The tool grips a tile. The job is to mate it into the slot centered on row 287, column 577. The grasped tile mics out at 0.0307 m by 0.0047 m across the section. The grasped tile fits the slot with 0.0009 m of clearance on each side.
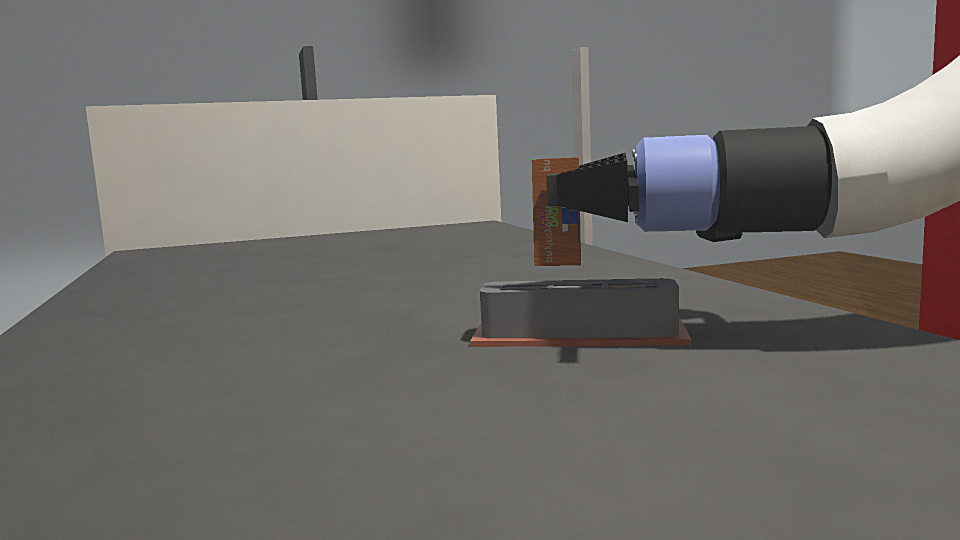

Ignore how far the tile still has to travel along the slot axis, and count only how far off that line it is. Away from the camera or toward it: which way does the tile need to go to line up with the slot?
away
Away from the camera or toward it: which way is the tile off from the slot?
toward
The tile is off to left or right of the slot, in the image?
Left
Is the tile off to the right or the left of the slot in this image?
The left
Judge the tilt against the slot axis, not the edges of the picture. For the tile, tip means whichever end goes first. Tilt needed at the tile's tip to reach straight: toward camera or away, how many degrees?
Away, 5°
